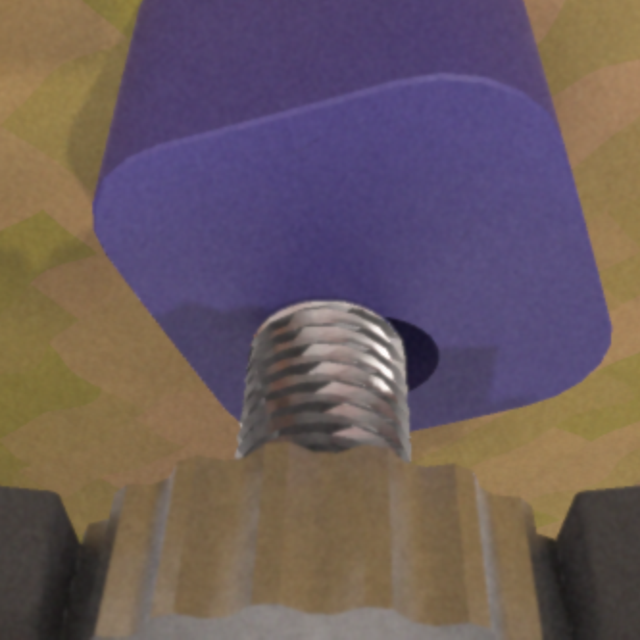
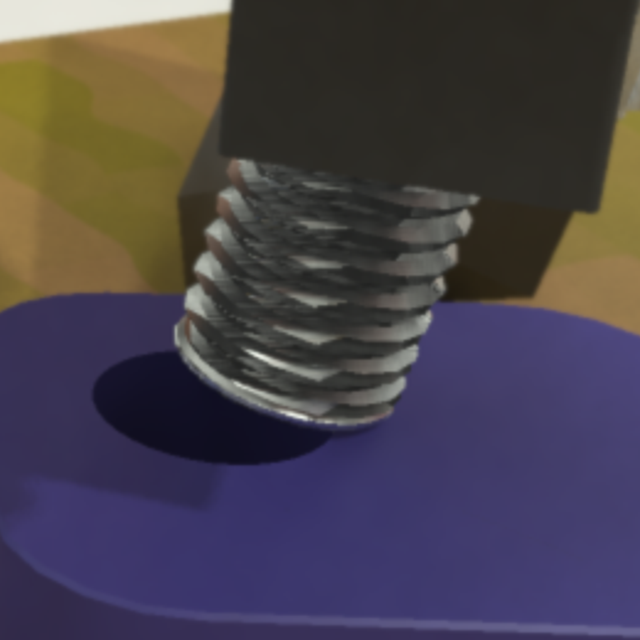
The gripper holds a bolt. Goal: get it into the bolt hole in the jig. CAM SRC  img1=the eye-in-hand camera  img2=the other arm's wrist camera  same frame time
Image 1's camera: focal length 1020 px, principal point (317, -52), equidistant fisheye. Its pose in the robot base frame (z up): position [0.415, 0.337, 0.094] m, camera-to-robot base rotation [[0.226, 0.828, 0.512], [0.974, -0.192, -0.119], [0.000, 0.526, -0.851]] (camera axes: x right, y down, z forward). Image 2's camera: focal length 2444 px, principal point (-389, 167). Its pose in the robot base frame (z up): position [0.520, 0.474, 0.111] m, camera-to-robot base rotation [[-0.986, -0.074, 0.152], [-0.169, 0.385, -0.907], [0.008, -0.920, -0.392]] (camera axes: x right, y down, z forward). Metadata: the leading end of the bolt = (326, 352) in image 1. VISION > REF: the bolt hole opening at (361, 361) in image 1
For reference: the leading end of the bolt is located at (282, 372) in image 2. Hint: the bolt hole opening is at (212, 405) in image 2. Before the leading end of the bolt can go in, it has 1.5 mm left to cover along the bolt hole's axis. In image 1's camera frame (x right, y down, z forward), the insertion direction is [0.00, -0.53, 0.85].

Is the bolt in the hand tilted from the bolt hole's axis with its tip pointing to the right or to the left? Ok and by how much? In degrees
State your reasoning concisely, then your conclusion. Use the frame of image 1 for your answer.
Tip at (326, 352)
30 mm back along its center line: (319, 598)
If it were straight, that would be at (328, 627)
The difference has a component of 7.6 px to the left
At about 12.33 px/mm, that's 7.6 / 12.33 = 0.6 mm
Its rear end leans asin(0.6 / 30) = 1° that way, so its tip points to the right
Final answer: right, 1°
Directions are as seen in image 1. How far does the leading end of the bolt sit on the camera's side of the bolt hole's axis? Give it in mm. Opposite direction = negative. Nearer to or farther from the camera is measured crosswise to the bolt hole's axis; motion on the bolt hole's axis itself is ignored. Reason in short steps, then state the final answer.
Image 1: tip at (326, 352), bolt hole at (361, 361)
Image 2: tip at (282, 372), bolt hole at (212, 405)
Let g be the gap along the axis, d the offset away from image 1's camera, and s the offset to the right in image 1
s ≈ -3.6 mm
In image 1 it looks -1.1 mm out along the axis: 0.82 g + 0.57 d + 0.01 s = -1.1
In image 2 it looks 4.4 mm across the axis (right is positive): -1.0 d - 0.09 s = 4.4
Solving: g = 1.5 mm, d = -4.1 mm
Final answer: 4.1
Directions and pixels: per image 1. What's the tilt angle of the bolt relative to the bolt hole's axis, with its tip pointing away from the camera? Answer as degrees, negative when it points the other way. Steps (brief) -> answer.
If it were straight, the bolt would be seen about 54° from end-on
It's seen about 44° from end-on
Its rear end leans 54 - 44 = 10° nearer to the camera, so its tip points further from the camera
Final answer: 10
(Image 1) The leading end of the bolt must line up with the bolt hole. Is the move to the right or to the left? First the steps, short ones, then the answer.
Tip at (326, 352), bolt hole at (361, 361)
Gap along the axis ≈ 1.5 mm
Pushed straight in, it lands at (326, 340)
Its miss has a component of 34.9 px to the left
Scale that way ≈ 9.69 px/mm
Offset = 34.9 / 9.69 = 3.6 mm
Final answer: right
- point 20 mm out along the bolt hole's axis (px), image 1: (367, 529)
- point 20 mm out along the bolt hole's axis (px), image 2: (245, 134)
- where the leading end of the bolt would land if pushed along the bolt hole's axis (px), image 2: (279, 392)
